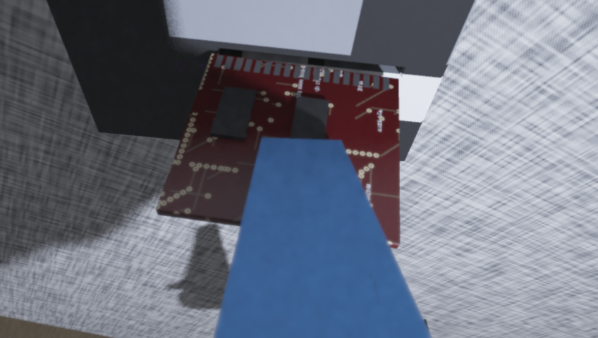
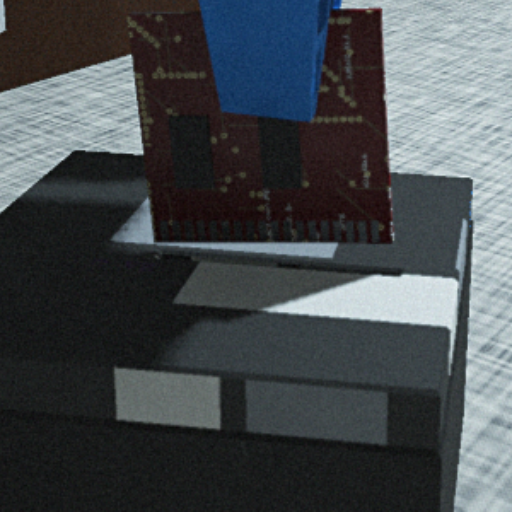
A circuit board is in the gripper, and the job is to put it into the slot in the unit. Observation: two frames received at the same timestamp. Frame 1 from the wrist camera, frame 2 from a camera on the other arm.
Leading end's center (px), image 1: [304, 68]
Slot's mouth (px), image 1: [310, 62]
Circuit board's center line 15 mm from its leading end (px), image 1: [295, 122]
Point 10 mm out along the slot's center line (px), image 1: [308, 96]
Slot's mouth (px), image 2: [278, 263]
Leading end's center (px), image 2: [273, 241]
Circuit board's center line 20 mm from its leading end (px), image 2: [263, 124]
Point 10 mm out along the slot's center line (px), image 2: [278, 205]
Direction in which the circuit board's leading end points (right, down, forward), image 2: [0.04, 0.96, 0.27]
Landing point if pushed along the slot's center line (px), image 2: [273, 259]
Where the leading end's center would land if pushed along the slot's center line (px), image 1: [305, 58]
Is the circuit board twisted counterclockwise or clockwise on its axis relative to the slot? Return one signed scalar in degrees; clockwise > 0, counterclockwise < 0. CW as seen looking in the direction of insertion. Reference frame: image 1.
-1
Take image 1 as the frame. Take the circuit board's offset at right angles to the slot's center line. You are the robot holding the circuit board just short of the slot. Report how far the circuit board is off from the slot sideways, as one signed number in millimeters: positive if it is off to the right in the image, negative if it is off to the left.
-1.1 mm
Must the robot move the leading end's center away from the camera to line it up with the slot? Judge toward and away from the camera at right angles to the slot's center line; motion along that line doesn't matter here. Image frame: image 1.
Yes
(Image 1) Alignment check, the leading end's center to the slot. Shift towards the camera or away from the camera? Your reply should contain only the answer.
Away
